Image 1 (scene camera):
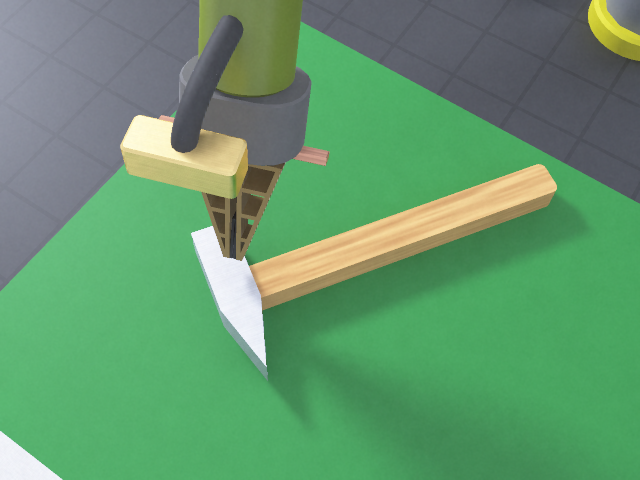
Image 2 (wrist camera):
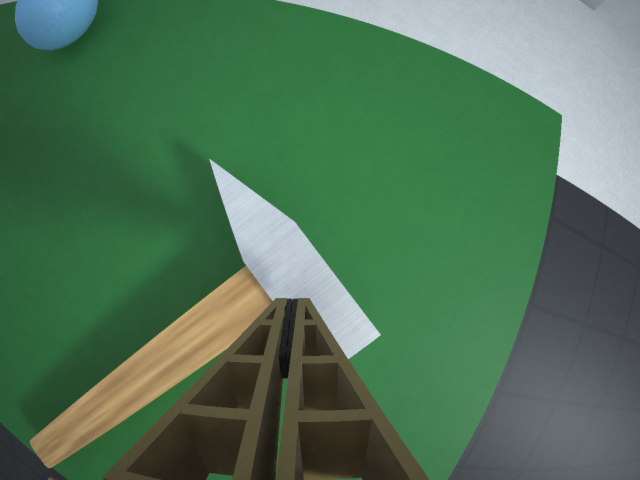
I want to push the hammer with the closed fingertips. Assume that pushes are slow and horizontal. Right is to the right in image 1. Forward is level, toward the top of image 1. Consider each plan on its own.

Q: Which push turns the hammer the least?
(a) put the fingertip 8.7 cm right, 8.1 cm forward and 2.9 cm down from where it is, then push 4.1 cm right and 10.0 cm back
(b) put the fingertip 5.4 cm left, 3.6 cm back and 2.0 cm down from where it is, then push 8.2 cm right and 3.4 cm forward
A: (b)

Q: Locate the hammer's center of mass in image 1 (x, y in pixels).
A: (255, 281)

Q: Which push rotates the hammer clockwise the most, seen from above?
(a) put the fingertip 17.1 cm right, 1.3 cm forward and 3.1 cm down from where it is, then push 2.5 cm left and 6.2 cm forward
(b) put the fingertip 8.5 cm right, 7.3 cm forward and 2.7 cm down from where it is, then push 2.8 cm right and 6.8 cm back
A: (b)
